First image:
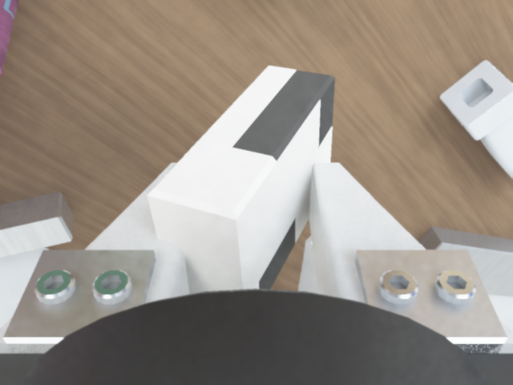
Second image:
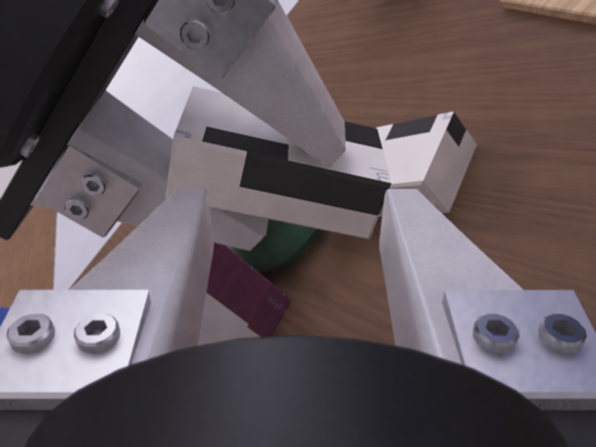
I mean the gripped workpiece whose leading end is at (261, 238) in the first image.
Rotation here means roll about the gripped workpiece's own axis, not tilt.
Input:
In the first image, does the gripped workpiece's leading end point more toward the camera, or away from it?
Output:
Away
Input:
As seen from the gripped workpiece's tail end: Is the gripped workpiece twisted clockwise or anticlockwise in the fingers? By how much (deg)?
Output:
Clockwise, 24°
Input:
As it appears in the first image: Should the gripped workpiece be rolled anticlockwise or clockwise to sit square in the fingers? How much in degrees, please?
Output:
Anticlockwise, 24°
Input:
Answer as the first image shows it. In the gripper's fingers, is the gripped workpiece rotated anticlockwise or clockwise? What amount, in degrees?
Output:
Clockwise, 24°
